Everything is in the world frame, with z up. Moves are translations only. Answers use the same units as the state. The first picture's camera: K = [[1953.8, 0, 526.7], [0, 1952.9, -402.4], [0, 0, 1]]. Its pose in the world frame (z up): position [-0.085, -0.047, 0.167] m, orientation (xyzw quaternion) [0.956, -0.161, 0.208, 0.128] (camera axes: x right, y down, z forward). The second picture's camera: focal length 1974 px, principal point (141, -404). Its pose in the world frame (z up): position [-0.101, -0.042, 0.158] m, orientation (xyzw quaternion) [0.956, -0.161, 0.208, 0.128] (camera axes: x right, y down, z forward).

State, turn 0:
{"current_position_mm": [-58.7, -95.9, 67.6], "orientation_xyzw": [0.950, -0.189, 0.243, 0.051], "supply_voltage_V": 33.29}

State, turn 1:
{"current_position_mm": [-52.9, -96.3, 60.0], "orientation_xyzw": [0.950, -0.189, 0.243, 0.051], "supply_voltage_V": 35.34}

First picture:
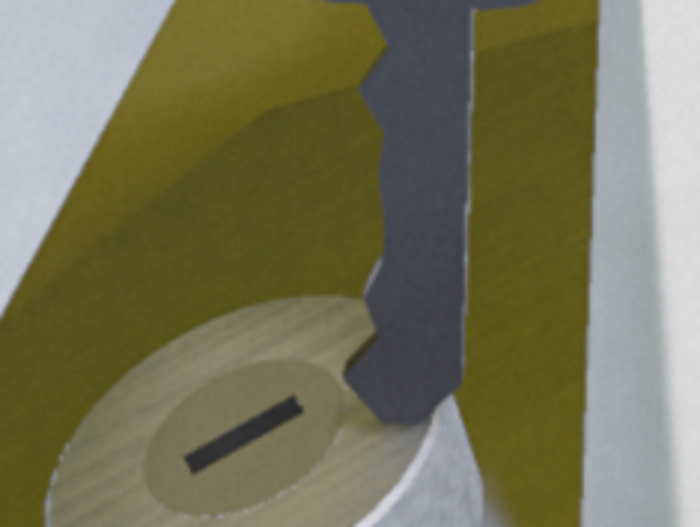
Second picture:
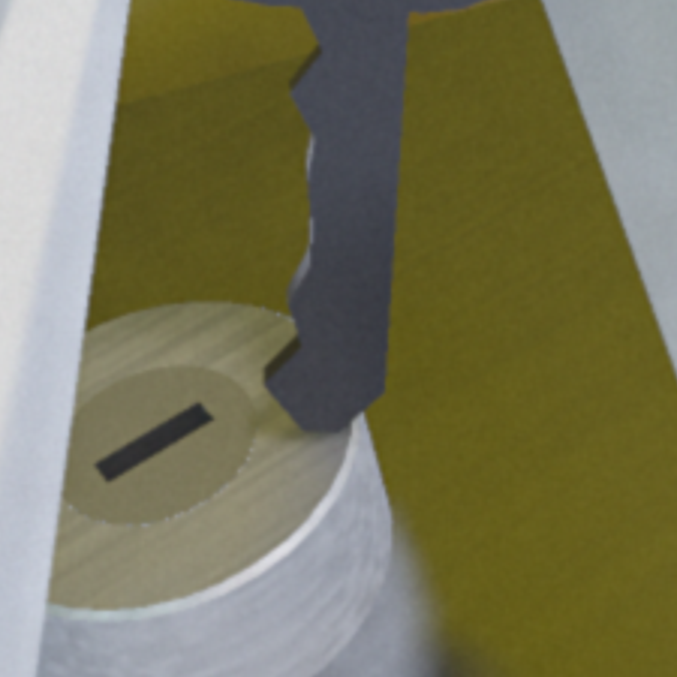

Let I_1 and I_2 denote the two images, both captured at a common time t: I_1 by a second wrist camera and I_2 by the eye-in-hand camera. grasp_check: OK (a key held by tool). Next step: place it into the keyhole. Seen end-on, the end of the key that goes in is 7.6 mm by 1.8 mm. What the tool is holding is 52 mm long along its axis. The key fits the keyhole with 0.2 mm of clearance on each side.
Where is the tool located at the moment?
[-52.9, -96.3, 60.0]

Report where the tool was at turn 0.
[-58.7, -95.9, 67.6]
